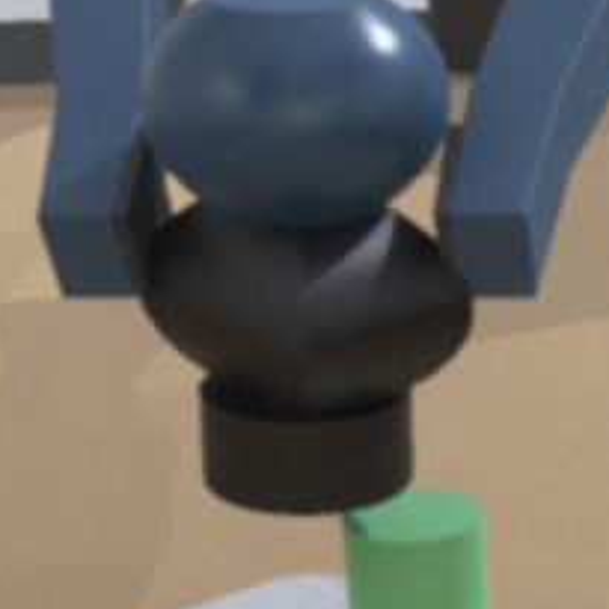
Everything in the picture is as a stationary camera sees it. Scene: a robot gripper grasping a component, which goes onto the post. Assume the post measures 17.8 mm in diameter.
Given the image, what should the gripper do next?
Tilt the component's top 2.9° left, pivoting on its bottom. Move the component 12.3 mm right and 1.5 mm away from the camera. Then slide it straight on.
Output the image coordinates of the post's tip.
(412, 514)
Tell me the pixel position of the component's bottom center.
(308, 477)
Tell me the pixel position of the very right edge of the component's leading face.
(413, 474)
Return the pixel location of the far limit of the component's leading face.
(307, 440)
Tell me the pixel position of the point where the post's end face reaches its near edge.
(415, 541)
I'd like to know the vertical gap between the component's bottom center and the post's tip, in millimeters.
6.4
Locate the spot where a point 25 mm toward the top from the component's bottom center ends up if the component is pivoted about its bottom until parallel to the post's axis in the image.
(291, 275)
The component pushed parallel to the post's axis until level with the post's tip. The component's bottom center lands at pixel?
(313, 526)
